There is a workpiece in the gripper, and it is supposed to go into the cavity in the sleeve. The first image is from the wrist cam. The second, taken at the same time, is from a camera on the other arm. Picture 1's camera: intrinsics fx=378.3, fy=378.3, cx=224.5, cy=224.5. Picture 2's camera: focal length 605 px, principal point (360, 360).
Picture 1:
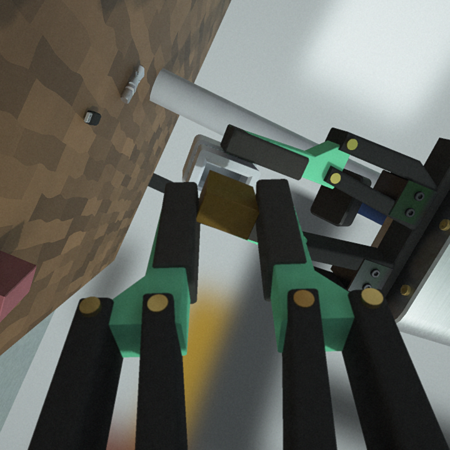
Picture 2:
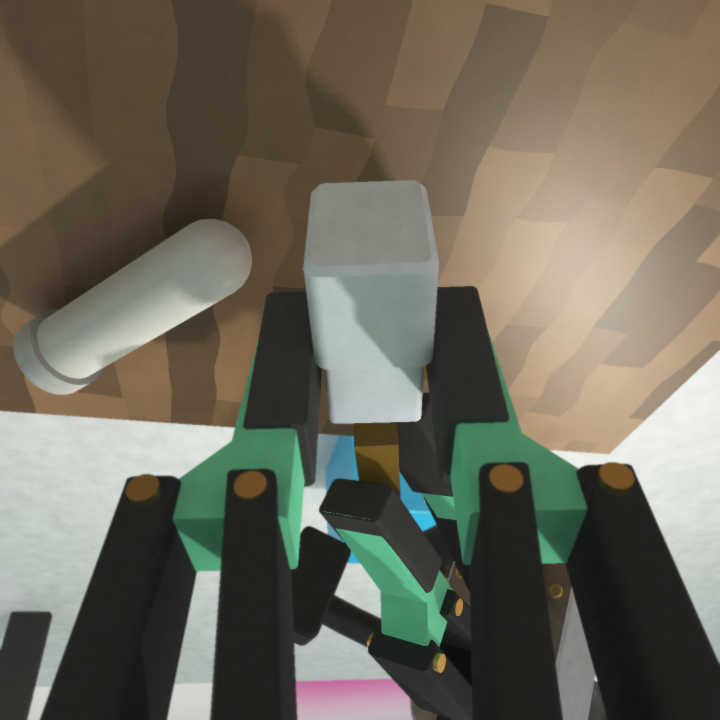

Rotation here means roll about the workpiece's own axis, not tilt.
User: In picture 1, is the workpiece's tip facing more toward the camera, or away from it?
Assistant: away
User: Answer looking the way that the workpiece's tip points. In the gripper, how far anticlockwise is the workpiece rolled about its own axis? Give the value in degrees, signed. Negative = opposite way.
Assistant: -24
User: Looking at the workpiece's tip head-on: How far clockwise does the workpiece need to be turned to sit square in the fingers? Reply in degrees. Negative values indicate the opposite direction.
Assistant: +24
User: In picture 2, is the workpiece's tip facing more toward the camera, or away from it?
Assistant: toward
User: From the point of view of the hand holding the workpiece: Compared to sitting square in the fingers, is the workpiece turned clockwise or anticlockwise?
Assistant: clockwise
